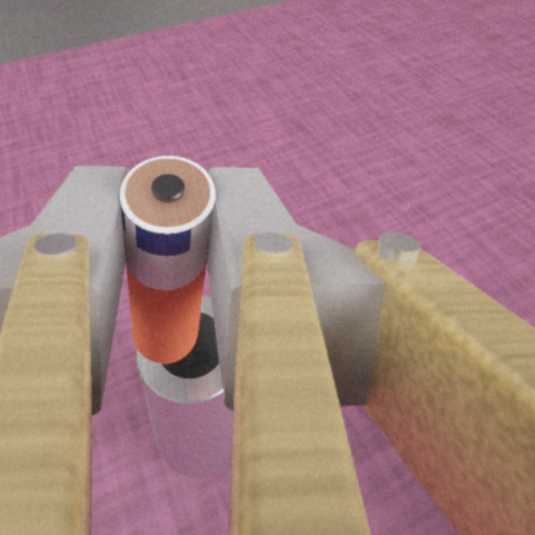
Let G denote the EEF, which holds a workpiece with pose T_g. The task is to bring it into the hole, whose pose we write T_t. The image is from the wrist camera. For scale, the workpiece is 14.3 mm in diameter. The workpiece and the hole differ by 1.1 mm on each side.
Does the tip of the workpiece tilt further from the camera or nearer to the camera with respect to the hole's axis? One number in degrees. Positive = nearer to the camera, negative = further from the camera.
-8

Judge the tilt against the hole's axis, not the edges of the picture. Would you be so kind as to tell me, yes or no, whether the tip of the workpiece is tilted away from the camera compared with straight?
Yes

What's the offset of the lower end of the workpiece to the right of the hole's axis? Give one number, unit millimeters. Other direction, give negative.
-5.4

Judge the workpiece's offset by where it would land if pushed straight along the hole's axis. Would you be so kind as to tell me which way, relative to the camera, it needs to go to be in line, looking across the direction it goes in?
Away from the camera

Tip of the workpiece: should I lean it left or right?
Right.
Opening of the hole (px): [191, 343]
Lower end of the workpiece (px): [165, 330]
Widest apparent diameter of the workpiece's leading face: 67 px
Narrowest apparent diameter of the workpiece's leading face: 64 px
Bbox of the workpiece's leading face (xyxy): [132, 298, 197, 364]
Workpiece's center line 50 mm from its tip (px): [168, 190]
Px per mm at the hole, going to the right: 4.2
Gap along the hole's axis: 11.5 mm
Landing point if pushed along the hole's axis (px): [169, 356]
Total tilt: 10°
